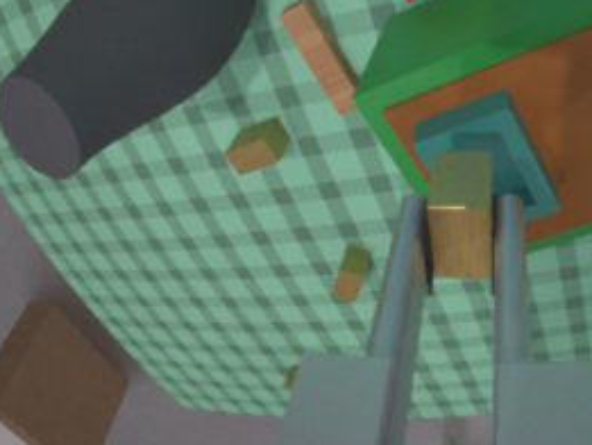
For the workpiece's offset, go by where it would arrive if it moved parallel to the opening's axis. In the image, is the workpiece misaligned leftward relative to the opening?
Yes
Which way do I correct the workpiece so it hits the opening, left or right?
right
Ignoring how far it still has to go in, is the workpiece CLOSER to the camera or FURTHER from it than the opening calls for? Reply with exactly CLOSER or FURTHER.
CLOSER
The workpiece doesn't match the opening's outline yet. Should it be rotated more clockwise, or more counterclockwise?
It should be rotated more counterclockwise.
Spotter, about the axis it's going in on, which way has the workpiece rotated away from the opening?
Clockwise
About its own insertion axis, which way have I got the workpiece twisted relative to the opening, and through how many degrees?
Clockwise, through 24 degrees.
